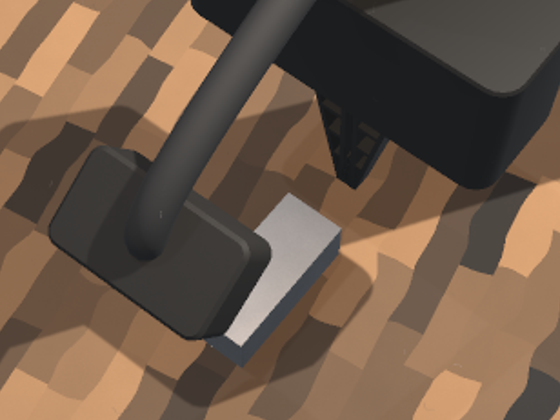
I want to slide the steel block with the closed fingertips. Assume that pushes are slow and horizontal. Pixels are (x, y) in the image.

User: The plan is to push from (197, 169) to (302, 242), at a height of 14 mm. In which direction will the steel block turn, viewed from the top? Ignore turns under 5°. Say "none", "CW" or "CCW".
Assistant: CW
